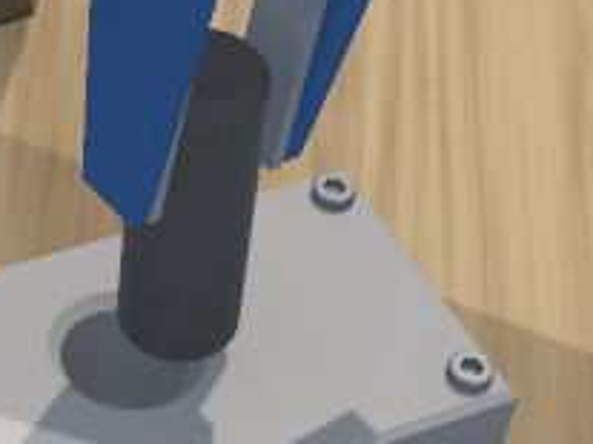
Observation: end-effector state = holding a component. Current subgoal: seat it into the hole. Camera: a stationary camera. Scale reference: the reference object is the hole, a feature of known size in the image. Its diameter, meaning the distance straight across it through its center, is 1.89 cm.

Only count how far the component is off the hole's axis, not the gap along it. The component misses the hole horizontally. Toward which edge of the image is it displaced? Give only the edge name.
right
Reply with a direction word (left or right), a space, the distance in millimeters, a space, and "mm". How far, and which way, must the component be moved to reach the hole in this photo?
left 6.3 mm
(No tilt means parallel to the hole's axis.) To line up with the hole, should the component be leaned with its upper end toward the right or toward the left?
Its upper end should be leaned toward the right.
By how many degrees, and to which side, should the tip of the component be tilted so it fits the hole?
3° to the left
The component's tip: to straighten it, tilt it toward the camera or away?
Toward, by 4°.
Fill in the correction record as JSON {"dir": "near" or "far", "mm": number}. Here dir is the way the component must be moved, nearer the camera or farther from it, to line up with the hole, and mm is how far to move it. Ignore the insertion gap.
{"dir": "near", "mm": 4.3}
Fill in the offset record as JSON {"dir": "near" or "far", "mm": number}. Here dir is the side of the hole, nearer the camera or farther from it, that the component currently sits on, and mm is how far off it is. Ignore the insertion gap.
{"dir": "far", "mm": 4.3}
